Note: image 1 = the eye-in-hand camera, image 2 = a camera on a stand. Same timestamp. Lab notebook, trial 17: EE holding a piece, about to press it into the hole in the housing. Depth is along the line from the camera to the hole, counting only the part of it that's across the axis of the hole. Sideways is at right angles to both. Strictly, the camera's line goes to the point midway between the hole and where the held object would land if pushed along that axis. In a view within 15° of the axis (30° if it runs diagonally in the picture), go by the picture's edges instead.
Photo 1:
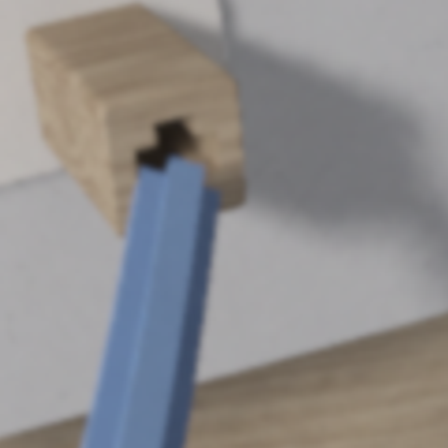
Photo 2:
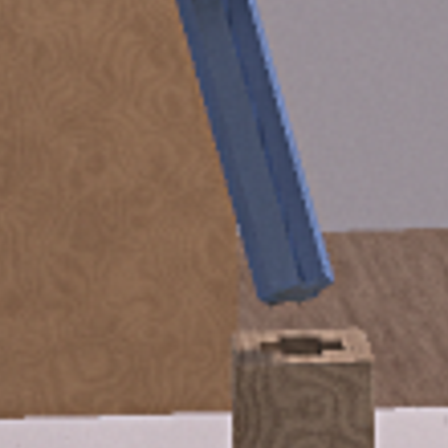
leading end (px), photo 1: [178, 188]
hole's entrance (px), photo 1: [177, 159]
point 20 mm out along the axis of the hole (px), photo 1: [239, 225]
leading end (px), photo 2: [297, 294]
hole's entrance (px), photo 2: [300, 346]
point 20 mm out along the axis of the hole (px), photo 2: [299, 213]
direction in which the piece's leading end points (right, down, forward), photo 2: [0.25, 0.95, -0.19]
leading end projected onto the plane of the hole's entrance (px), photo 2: [298, 341]
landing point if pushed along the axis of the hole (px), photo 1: [157, 166]
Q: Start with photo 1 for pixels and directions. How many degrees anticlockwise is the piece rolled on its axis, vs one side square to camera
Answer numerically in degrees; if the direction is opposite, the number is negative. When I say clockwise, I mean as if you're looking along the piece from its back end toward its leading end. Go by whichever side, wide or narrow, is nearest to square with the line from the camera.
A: -8
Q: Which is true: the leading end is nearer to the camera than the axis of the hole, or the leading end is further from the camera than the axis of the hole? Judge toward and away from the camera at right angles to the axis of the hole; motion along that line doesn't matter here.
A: nearer
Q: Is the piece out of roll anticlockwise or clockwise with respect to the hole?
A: clockwise
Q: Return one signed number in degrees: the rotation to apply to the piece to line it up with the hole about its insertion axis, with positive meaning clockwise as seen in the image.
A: -17
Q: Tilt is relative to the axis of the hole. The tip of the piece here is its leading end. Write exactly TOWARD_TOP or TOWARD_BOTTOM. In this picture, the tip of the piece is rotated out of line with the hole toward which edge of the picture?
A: TOWARD_TOP
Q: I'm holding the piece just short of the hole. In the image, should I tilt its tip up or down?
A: Down
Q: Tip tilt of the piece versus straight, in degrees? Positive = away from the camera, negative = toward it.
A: +6°
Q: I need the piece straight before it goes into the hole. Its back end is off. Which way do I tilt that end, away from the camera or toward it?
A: Away from the camera.
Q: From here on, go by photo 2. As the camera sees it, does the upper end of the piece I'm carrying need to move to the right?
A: Yes
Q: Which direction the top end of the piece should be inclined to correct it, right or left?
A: It should be inclined to the right.
